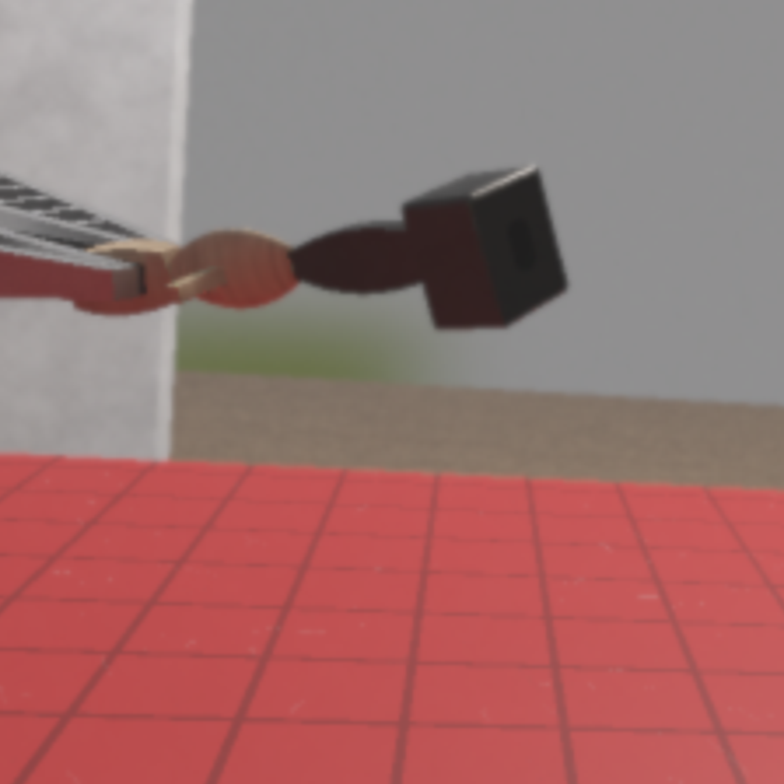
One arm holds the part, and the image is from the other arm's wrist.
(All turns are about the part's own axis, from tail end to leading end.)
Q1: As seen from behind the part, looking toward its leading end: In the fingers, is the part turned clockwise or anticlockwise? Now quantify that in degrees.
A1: clockwise, 11.6 degrees
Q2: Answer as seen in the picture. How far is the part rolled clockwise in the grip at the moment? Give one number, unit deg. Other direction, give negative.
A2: -11.6
